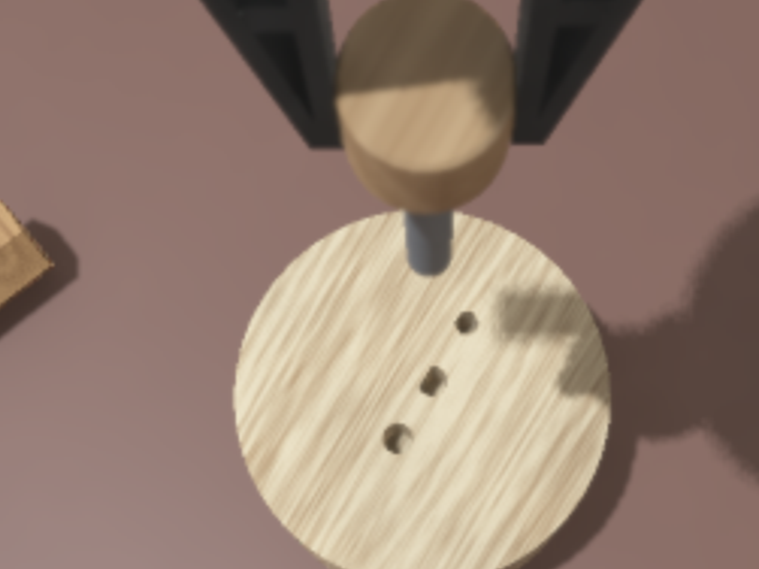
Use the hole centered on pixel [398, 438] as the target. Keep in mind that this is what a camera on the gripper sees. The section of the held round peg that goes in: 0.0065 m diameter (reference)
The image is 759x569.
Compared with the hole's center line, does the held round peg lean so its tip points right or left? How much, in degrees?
0°
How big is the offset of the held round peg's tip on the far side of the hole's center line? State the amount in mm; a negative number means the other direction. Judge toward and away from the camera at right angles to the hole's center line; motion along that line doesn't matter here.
6
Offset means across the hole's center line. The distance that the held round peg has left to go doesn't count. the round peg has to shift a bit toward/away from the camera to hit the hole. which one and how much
toward, 6 mm
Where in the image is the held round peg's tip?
[429, 254]
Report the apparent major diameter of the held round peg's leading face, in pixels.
46 px
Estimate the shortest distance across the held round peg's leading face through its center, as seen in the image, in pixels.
45 px
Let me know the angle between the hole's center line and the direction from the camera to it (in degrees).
17°
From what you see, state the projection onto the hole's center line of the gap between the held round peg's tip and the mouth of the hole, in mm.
64 mm
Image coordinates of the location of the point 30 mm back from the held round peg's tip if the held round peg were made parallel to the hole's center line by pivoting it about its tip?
[426, 101]
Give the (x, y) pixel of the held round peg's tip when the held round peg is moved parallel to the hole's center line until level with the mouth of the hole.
[431, 409]
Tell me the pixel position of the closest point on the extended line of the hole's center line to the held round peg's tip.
[376, 299]
